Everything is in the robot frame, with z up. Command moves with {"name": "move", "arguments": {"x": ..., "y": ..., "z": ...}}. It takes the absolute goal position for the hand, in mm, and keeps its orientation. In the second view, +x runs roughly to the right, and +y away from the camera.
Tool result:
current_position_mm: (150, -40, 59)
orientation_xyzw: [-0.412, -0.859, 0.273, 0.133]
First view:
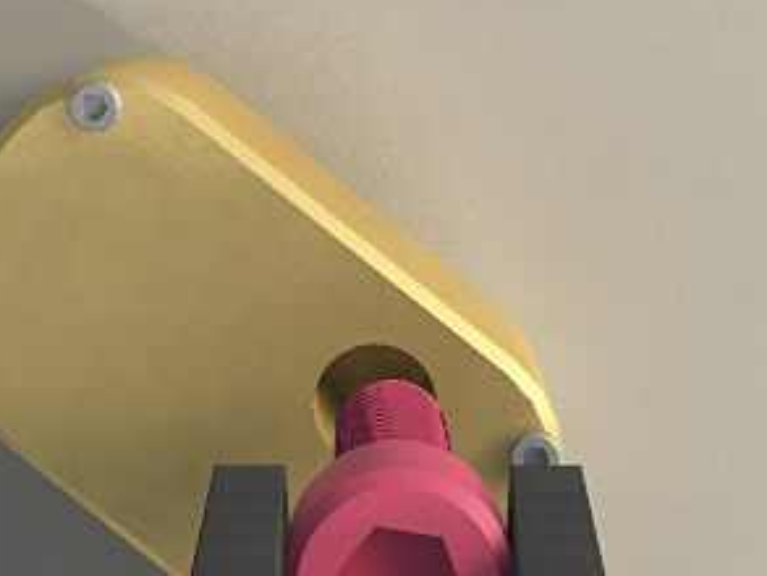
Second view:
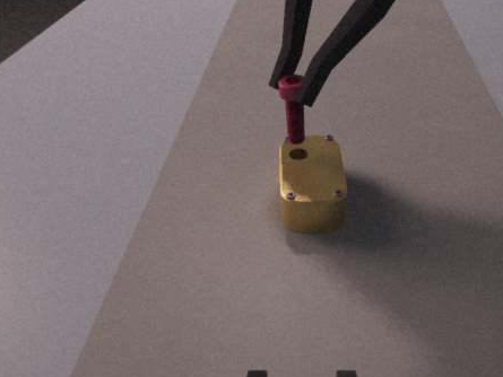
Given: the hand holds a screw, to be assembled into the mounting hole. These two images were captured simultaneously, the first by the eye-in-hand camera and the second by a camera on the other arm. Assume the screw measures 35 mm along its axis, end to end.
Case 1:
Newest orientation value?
[-0.412, -0.859, 0.273, 0.133]

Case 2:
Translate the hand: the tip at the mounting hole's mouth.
{"name": "move", "arguments": {"x": 151, "y": -41, "z": 50}}
